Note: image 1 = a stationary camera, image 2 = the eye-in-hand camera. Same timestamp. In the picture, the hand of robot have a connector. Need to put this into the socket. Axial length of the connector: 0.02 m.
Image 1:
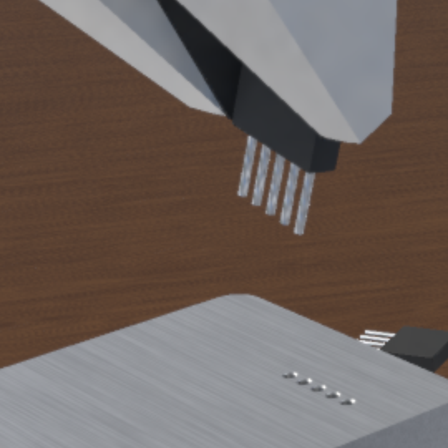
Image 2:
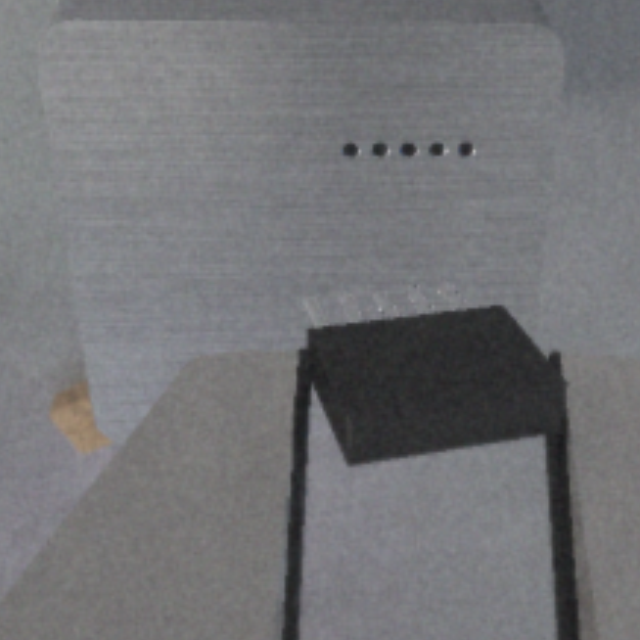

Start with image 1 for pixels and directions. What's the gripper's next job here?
Tilt the connector's rear end 13.3° left and 3.0° away from the camera, pivoting on its tip. Move the connector 3.9 mm right and 2.1 mm toward the camera. Then push it straight in.
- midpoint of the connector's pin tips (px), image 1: (270, 213)
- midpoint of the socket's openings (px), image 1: (318, 388)
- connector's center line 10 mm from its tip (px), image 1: (286, 126)
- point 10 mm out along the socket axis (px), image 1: (312, 303)
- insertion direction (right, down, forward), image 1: [0.02, 0.94, 0.35]
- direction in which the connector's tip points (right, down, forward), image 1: [-0.21, 0.91, 0.37]
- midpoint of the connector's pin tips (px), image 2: (379, 294)
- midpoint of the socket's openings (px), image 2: (409, 150)
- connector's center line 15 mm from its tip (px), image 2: (437, 388)
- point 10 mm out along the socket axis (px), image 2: (420, 205)
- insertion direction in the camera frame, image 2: [-0.14, -0.56, 0.82]
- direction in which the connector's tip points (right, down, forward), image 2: [-0.32, -0.41, 0.85]
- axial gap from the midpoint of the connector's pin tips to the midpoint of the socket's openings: 19.9 mm
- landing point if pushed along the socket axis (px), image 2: (363, 171)
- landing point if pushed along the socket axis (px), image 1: (281, 383)

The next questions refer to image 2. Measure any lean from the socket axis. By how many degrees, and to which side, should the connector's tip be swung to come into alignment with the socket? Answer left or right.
11.5 degrees, right
